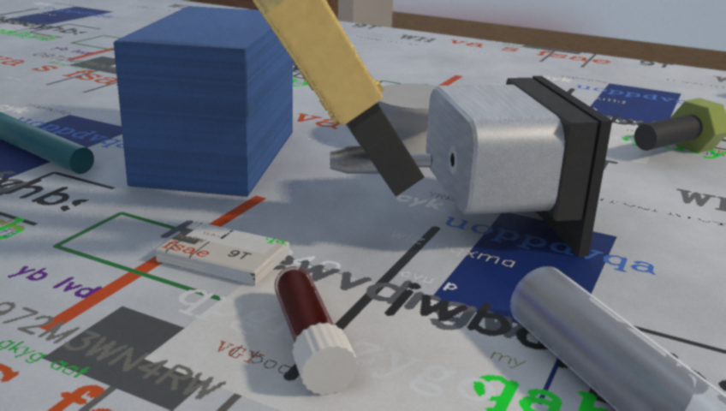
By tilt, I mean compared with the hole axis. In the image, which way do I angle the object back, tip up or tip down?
Tip up

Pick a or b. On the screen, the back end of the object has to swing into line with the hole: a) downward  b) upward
a

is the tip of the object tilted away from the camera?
no

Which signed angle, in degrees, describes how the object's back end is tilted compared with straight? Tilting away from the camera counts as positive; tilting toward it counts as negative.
+6°

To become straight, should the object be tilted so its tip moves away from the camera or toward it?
It should be tilted so its tip moves away from the camera.
